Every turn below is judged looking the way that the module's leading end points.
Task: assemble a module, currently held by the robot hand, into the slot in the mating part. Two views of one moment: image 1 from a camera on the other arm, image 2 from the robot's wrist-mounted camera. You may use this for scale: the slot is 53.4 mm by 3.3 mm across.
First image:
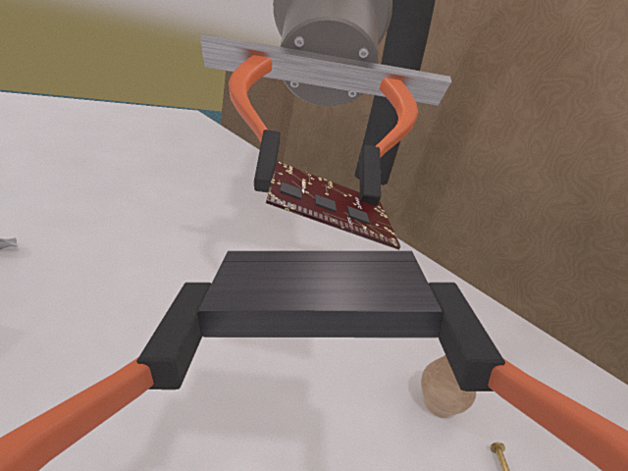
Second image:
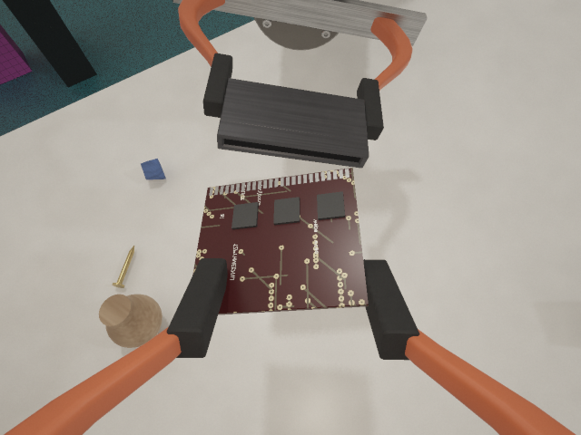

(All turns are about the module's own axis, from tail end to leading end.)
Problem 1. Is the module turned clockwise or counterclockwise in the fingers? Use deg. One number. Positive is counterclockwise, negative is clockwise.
12.8

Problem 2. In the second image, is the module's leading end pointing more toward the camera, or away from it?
Away
